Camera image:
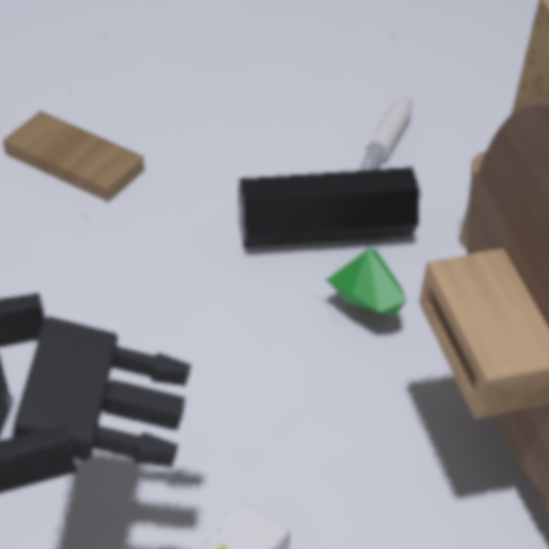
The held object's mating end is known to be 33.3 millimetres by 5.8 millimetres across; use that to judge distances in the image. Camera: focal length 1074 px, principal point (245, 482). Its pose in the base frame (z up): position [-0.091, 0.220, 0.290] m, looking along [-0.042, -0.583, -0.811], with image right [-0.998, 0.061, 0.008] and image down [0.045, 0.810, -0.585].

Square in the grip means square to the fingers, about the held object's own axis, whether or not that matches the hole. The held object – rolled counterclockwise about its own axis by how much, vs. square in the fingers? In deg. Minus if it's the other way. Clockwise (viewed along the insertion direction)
-3
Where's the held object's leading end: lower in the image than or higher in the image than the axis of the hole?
Lower
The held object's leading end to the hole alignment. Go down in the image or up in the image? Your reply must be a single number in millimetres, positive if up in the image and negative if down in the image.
6
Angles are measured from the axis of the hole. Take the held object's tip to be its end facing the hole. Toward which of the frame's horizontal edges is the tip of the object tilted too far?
Toward the bottom edge
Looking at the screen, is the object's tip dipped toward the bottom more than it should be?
Yes
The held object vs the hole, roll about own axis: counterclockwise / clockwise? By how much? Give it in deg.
1° counterclockwise
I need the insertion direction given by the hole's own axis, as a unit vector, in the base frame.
[-0.98, -0.18, 0.00]
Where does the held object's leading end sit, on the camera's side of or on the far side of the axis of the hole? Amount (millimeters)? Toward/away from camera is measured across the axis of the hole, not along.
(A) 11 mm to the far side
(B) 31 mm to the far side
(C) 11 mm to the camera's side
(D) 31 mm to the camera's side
C
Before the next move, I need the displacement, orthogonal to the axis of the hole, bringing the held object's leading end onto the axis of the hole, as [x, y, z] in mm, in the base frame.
[2.2, -11.5, -4.1]
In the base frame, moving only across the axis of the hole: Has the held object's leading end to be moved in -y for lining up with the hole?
Yes
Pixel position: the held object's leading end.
(182, 414)
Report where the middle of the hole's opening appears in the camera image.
(450, 338)
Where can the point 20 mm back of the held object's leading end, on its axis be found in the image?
(101, 394)
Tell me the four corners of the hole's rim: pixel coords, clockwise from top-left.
(430, 285), (476, 378), (472, 394), (426, 302)
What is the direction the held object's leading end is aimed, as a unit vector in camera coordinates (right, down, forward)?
[0.96, 0.23, 0.15]
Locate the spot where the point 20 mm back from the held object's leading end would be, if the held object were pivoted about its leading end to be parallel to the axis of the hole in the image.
(100, 429)
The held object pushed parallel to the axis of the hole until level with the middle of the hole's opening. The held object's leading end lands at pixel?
(469, 360)
